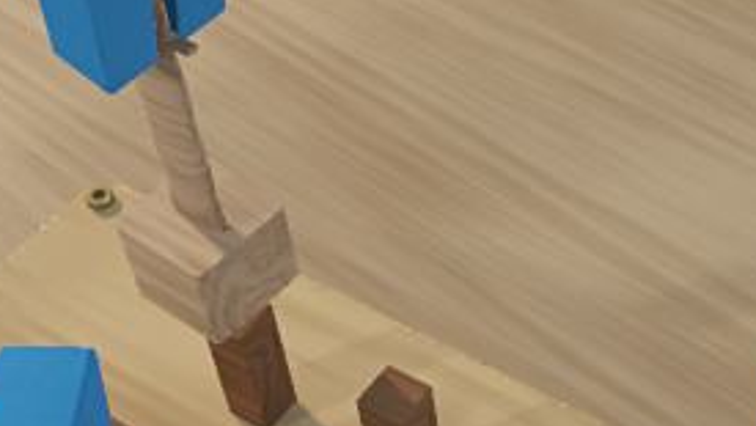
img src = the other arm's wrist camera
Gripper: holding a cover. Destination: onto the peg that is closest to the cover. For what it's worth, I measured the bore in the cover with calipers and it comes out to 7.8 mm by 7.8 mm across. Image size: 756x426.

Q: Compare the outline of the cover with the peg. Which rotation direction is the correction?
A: Counterclockwise
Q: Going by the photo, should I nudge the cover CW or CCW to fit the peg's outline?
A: Nudge it 5° CCW.
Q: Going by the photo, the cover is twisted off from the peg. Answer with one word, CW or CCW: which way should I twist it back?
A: CCW
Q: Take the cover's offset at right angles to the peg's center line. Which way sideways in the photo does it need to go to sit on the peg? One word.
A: right
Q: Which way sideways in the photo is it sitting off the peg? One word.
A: left
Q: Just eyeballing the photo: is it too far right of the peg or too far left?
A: It's too far left.
